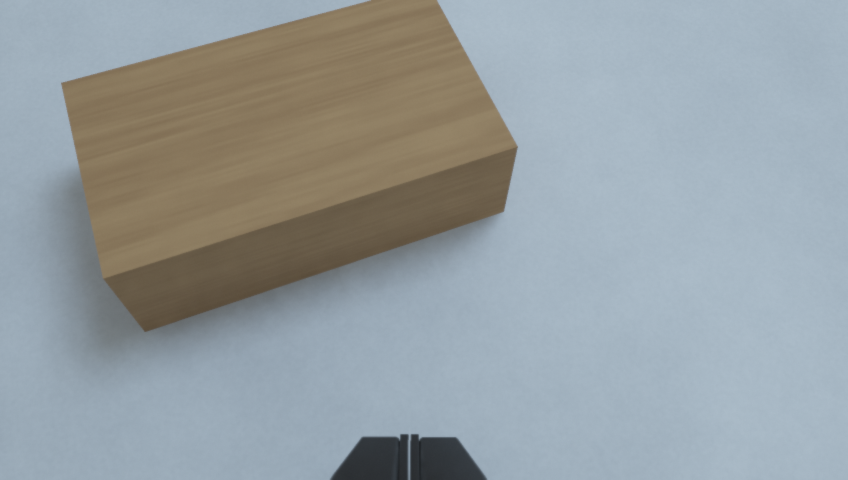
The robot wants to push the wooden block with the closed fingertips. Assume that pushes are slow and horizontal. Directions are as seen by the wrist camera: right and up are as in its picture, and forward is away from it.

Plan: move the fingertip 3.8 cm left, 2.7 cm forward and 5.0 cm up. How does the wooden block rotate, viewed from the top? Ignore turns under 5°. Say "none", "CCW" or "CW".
CW

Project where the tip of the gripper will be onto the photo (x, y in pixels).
(186, 122)

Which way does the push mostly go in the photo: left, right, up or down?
up

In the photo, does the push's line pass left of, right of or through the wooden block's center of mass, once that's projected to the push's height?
Left of it
